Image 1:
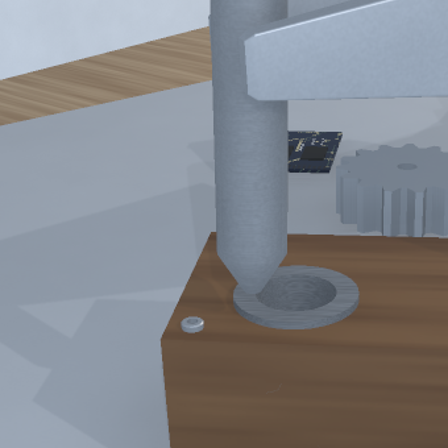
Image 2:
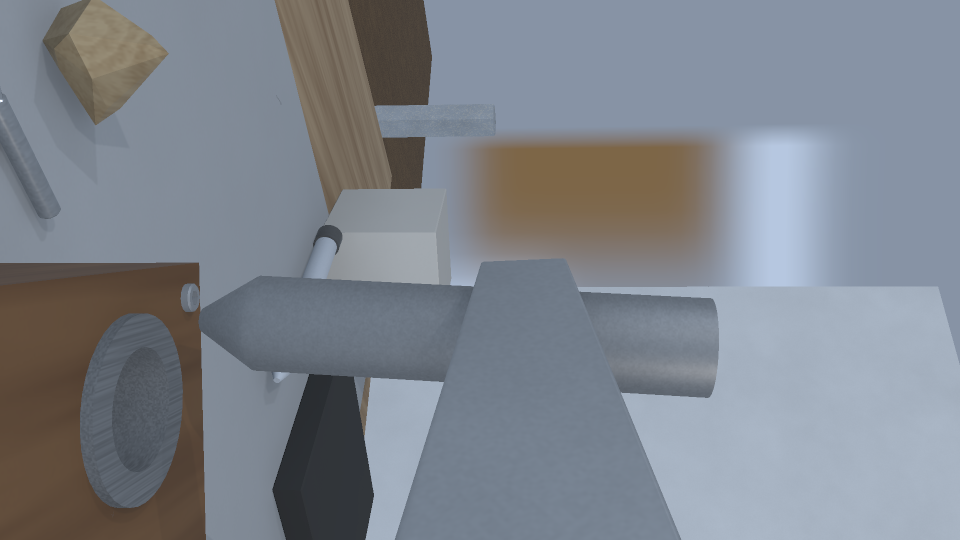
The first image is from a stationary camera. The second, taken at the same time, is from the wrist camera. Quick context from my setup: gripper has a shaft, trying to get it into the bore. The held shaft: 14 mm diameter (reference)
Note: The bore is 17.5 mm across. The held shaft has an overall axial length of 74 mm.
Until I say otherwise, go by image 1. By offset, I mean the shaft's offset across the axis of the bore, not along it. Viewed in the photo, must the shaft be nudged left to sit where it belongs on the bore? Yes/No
No
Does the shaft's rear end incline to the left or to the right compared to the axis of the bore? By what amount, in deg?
Right, 2°
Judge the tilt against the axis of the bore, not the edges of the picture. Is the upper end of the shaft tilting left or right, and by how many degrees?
Right, 2 degrees
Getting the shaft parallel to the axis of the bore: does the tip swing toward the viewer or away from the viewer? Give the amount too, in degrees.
Away, 3°
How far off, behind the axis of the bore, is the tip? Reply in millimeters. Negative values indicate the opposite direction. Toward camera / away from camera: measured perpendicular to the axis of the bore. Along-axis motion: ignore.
-11
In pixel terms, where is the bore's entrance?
(296, 292)
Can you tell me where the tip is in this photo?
(252, 290)
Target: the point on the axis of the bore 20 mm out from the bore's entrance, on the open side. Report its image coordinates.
(293, 205)
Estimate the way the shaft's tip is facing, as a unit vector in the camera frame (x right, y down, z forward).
[0.00, 0.91, 0.40]
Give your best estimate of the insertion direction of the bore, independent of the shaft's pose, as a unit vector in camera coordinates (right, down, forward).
[0.02, 0.89, 0.45]
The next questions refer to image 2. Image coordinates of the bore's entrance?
(142, 408)
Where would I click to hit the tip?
(203, 319)
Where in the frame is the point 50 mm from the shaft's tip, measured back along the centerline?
(540, 338)
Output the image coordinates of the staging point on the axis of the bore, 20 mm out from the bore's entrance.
(281, 410)
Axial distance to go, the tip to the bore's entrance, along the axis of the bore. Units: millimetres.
6 mm
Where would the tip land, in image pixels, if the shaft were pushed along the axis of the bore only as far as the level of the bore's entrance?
(163, 319)
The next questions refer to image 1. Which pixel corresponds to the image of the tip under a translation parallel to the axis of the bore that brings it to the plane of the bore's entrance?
(253, 316)
